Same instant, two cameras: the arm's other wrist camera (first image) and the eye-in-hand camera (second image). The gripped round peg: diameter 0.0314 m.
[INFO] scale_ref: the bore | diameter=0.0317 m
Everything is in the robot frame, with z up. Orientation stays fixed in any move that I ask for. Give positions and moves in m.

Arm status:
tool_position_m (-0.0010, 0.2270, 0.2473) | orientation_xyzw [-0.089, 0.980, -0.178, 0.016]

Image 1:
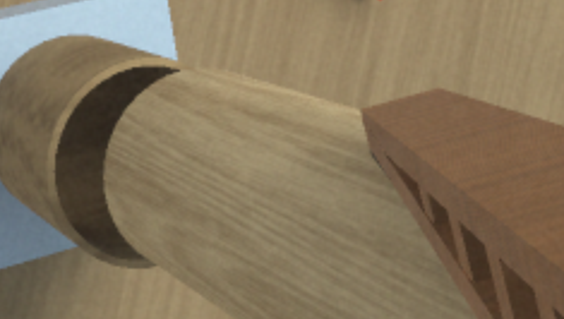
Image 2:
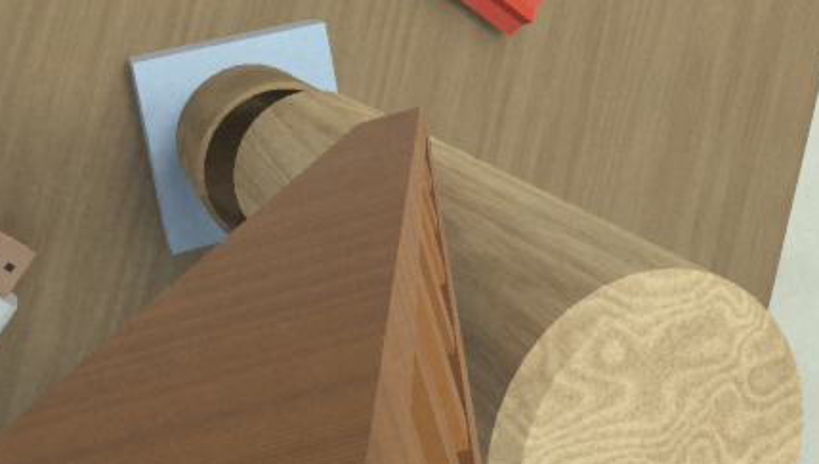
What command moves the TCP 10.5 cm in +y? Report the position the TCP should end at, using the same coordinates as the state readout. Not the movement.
(-0.0010, 0.3320, 0.2473)
